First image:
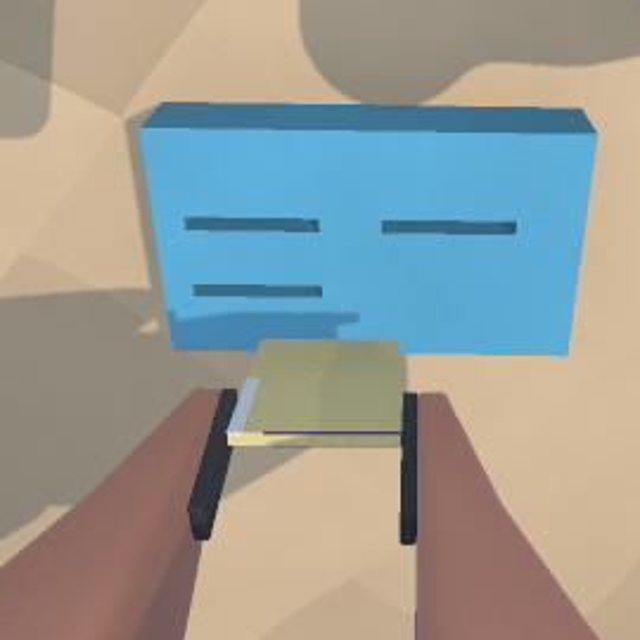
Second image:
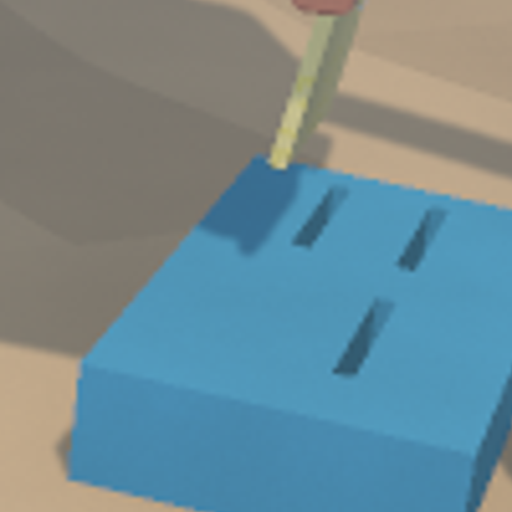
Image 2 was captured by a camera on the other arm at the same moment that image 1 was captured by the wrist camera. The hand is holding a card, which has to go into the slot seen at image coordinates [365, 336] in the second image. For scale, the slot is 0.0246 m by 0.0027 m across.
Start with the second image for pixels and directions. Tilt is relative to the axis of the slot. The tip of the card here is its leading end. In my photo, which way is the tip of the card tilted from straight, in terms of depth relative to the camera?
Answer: Away from the camera

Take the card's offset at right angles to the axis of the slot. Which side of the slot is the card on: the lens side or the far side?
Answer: the far side

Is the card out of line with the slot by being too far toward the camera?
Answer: No

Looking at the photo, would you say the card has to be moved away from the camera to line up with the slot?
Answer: No

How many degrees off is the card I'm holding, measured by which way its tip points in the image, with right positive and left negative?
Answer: -9.6°

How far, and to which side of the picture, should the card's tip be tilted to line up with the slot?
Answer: 9.6° to the right

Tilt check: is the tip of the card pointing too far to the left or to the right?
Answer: left

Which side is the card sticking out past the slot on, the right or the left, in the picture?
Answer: left

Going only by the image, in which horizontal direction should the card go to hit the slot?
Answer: Rightward
